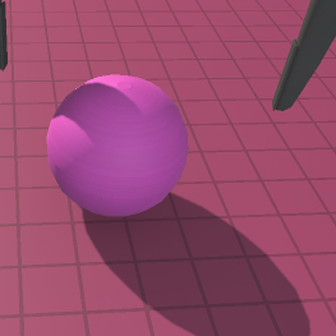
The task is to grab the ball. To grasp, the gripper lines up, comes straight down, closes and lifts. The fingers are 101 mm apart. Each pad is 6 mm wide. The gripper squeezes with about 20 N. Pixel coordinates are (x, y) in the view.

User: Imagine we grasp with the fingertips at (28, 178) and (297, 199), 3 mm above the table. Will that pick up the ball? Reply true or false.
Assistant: true
